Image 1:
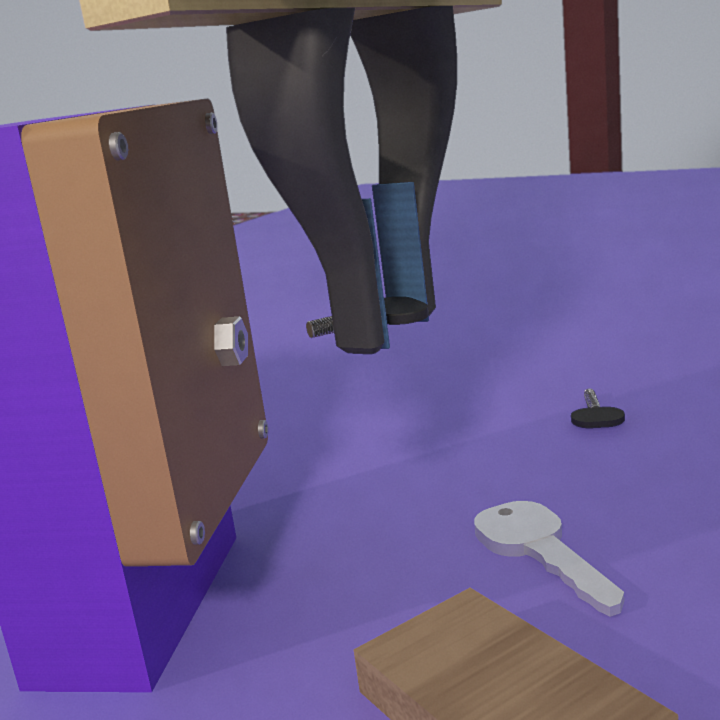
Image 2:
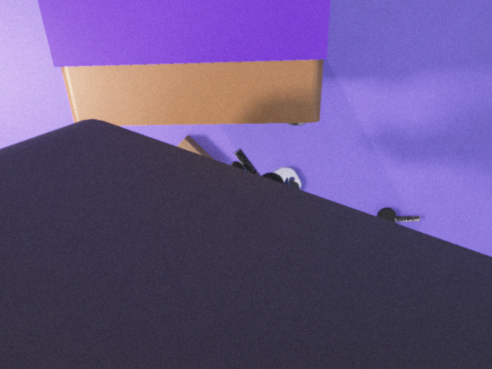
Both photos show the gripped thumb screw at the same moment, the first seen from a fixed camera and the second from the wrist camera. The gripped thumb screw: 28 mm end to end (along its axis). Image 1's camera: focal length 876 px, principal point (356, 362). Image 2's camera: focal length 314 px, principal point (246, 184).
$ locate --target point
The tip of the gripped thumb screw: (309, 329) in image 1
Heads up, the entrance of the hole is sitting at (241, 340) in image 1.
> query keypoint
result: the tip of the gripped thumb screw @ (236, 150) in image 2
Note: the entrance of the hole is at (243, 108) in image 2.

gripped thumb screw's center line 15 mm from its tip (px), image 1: (370, 315)
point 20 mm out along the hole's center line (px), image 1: (327, 334)
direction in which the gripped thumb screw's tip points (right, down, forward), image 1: [-0.90, 0.22, -0.38]
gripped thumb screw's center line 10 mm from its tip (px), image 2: (250, 168)
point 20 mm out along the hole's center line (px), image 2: (245, 155)
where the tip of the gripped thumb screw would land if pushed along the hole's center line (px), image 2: (234, 109)
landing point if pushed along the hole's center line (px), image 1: (235, 335)
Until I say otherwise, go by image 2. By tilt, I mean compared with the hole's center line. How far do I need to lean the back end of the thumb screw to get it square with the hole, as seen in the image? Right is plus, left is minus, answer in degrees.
-34.3°
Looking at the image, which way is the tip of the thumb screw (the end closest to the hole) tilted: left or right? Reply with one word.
left
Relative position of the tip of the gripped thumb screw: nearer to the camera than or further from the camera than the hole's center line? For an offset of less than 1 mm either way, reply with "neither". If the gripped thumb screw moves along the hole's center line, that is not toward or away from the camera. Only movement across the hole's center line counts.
nearer
